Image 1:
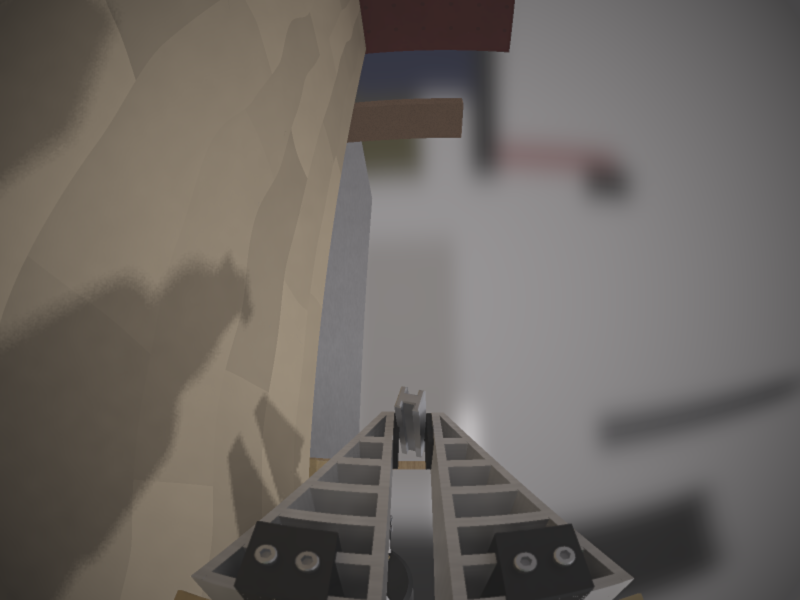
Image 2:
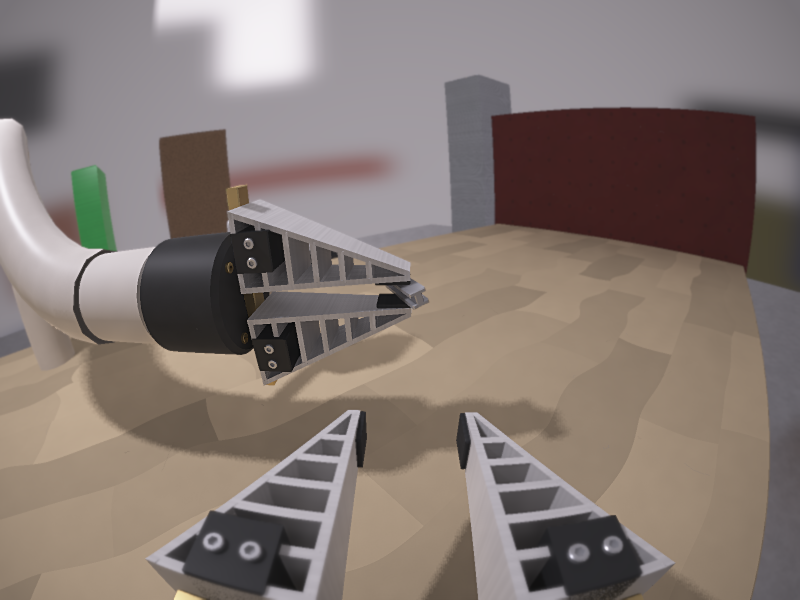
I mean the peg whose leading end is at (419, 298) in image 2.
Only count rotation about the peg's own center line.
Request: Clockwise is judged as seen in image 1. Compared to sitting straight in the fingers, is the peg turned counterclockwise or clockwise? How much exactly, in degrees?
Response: 15 degrees clockwise
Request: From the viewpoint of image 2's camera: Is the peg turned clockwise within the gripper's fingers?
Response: no
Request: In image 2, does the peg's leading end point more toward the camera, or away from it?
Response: toward
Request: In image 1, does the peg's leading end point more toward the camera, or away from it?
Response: away
